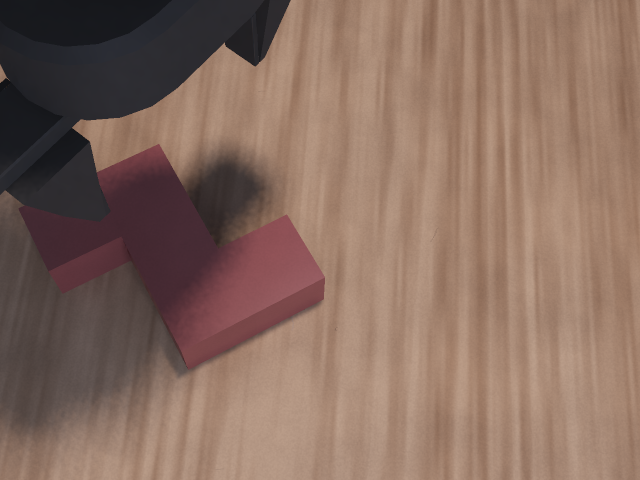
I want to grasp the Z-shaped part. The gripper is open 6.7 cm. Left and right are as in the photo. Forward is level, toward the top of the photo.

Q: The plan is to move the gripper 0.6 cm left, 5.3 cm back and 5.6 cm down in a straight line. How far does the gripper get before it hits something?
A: All the way
